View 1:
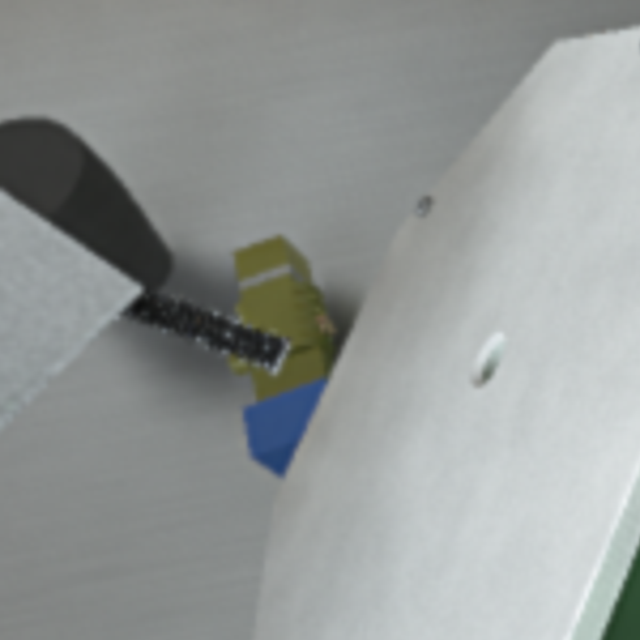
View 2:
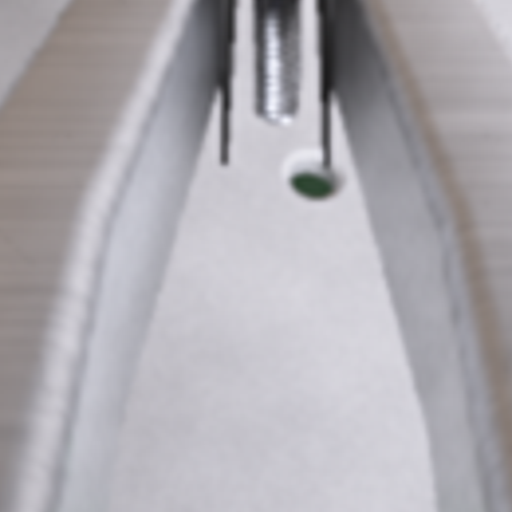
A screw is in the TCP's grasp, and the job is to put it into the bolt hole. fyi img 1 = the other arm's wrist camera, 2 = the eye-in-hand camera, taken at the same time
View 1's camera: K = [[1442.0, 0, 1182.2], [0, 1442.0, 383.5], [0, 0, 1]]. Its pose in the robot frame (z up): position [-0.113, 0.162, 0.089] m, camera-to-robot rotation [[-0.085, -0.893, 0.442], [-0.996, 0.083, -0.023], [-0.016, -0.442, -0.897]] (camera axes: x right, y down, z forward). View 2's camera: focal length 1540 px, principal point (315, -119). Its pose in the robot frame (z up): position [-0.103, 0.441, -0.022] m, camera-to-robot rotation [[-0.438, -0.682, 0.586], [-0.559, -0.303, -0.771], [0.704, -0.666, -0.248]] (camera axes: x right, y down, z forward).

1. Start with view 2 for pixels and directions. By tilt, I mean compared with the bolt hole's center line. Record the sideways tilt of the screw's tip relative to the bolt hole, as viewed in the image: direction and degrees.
Right, 9°

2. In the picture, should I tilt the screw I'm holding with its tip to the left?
Yes

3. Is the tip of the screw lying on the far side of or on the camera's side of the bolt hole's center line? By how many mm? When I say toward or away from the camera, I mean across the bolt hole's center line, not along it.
10.9 mm to the camera's side

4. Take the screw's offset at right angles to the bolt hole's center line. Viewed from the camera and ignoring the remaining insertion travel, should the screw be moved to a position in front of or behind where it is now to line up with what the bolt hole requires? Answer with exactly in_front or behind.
behind

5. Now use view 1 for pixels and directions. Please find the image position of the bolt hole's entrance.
(488, 359)

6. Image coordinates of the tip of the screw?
(282, 356)

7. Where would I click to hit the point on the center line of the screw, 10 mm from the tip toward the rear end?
(205, 327)

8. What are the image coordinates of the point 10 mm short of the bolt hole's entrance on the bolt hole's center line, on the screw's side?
(422, 335)

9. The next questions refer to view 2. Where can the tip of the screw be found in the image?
(276, 108)

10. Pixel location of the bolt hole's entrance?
(313, 174)

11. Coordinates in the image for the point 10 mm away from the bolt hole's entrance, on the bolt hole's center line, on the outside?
(326, 127)

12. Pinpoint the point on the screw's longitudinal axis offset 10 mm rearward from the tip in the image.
(277, 51)

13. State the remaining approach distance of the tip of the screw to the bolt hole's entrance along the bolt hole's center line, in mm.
23.3 mm

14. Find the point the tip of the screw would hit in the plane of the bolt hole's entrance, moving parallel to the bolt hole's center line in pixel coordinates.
(249, 222)

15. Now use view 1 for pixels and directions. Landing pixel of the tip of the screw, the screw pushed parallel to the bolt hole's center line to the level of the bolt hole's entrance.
(442, 411)

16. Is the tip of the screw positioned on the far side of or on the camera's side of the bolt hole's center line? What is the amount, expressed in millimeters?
8.6 mm to the far side

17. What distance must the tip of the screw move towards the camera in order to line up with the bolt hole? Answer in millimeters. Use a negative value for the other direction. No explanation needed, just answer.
+8.6

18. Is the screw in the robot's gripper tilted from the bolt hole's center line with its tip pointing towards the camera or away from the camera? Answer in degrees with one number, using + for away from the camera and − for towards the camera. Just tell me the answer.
-9
